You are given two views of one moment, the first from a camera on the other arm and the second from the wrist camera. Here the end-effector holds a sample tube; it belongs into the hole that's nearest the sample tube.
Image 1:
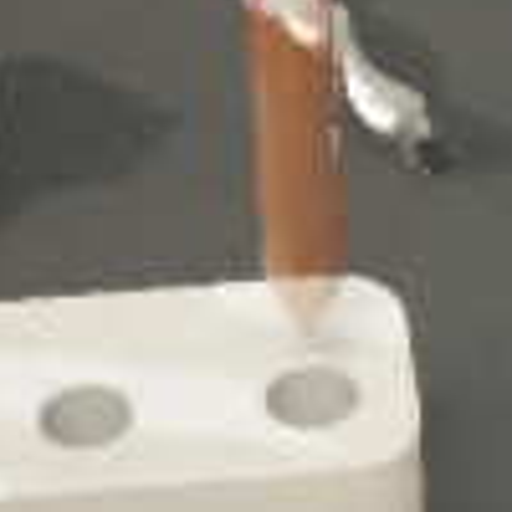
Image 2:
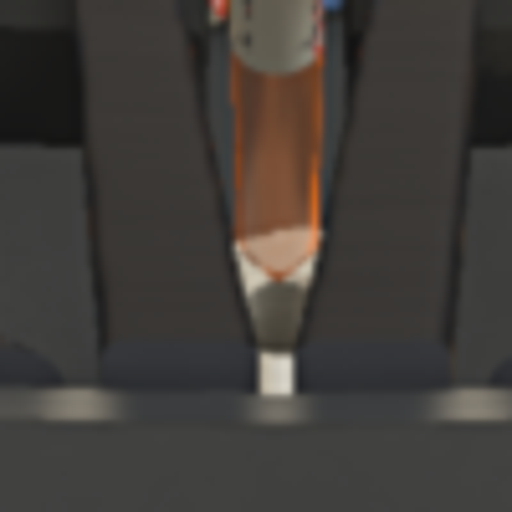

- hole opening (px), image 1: [310, 391]
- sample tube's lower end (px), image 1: [307, 324]
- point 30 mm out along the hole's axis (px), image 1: [296, 168]
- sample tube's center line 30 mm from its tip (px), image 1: [292, 90]
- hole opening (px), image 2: [281, 314]
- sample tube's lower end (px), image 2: [277, 273]
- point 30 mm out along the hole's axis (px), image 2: [282, 166]
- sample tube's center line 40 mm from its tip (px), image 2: [277, 50]
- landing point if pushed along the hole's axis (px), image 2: [277, 314]
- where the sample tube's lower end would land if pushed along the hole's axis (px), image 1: [311, 388]
